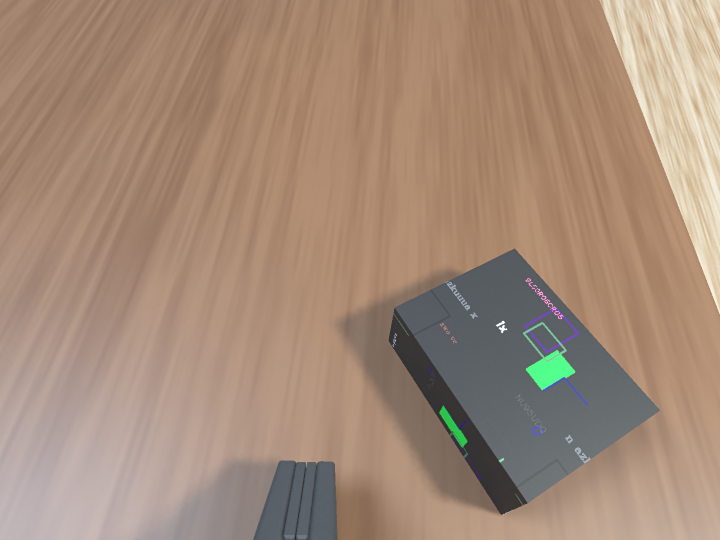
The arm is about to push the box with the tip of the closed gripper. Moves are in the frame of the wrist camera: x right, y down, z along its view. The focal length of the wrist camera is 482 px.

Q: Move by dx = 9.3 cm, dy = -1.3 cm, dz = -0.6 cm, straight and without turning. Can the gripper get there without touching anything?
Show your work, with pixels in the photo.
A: Path of the gripper's tip: (306, 486) to (677, 443)
Height above the table: 1.4 cm to 3.0 cm
After 4.3 cm, a finger hits the box at (501, 461).
Answer: No

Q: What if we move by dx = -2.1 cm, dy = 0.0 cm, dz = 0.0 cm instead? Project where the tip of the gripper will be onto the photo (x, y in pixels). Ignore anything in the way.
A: (225, 487)

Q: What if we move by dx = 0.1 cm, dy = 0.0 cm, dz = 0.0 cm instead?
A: (308, 486)

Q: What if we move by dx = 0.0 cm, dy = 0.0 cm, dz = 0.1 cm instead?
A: (306, 485)
